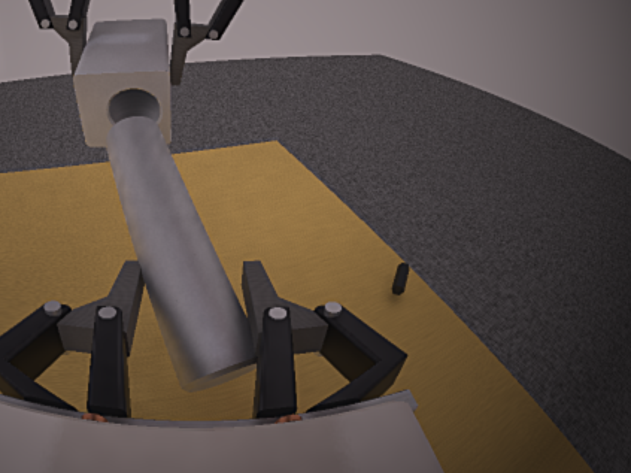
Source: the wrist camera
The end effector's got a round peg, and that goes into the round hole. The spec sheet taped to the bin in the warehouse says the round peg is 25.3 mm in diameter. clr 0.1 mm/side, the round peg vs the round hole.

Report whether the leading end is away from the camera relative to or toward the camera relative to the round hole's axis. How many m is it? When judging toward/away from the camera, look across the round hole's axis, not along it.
0.0000 m

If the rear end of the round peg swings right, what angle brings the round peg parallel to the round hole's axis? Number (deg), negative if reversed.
-15.1

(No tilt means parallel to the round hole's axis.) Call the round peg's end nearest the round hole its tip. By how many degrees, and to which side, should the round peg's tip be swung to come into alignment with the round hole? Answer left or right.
15.1 degrees, right
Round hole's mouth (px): [134, 112]
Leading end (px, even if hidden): [132, 137]
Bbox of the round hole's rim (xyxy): [108, 90, 160, 132]
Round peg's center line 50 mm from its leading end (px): [165, 227]
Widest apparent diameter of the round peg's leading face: 50 px
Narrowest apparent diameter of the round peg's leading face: 37 px
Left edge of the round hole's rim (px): [108, 110]
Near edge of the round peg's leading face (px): [134, 117]
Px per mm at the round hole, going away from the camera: 1.6
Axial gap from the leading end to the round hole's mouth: 0.0188 m
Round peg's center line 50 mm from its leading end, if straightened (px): [127, 229]
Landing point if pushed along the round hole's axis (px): [134, 112]
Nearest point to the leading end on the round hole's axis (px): [132, 137]
